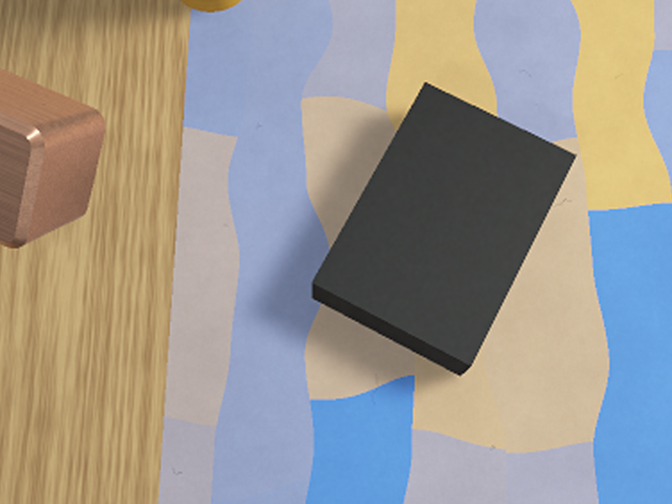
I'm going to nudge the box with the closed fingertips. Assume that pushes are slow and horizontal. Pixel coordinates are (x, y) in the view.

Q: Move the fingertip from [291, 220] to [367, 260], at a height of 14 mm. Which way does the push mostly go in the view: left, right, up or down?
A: right

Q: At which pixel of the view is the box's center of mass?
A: [442, 227]

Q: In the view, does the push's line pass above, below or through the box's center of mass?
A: Below it

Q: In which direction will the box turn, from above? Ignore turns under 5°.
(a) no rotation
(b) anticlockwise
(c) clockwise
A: b
